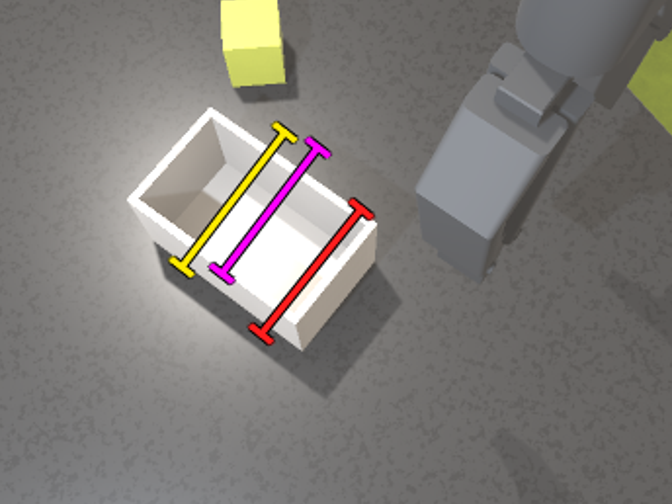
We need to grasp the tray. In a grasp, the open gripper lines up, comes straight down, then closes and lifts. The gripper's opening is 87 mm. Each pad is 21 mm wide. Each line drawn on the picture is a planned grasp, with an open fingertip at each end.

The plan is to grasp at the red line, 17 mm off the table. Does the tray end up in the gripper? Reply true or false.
true
